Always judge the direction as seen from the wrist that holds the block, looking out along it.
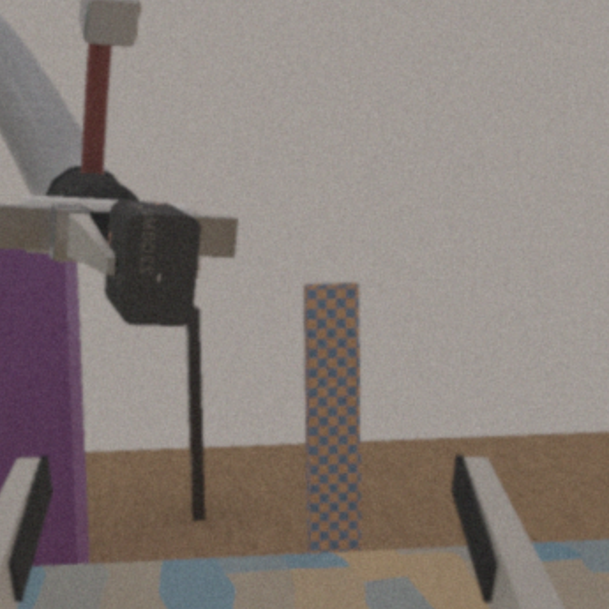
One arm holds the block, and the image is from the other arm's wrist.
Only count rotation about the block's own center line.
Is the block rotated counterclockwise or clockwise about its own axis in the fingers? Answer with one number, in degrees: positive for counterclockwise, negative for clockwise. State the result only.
1
